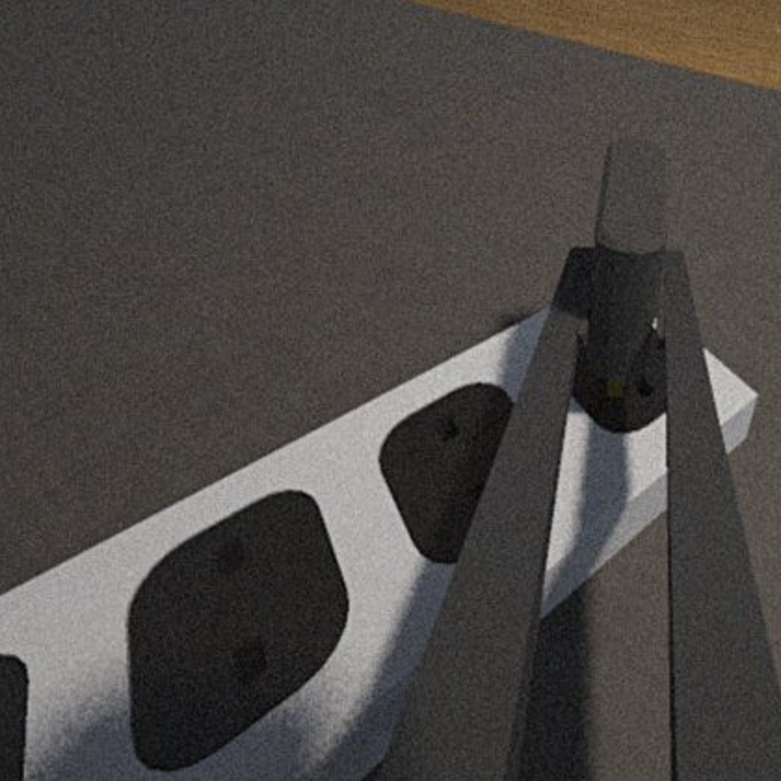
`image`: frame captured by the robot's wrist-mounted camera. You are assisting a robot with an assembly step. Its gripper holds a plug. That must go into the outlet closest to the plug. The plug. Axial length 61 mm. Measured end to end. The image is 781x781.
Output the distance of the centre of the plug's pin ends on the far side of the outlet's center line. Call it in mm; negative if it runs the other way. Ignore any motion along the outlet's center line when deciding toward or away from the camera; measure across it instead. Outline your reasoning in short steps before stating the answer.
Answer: Lower end at (617, 355), outlet at (618, 362)
Gap along the axis ≈ 1.4 mm
Pushed straight in, it lands at (617, 358)
Its miss has a component of 3.5 px away from the camera
Scale that way ≈ 2.76 px/mm
Offset = 3.5 / 2.76 = 1.3 mm
Final answer: 1.3

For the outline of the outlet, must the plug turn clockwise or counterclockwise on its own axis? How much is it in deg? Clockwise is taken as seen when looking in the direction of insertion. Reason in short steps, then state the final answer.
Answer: Across its lower end, its midline runs from (610, 355) to (624, 356)
Matched to the outlet, that would run from (612, 358) to (622, 352)
So it's rolled about 41° clockwise
Final answer: 41° counterclockwise
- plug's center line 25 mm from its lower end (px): (623, 295)
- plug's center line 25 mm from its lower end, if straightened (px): (618, 294)
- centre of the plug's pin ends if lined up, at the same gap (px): (618, 359)
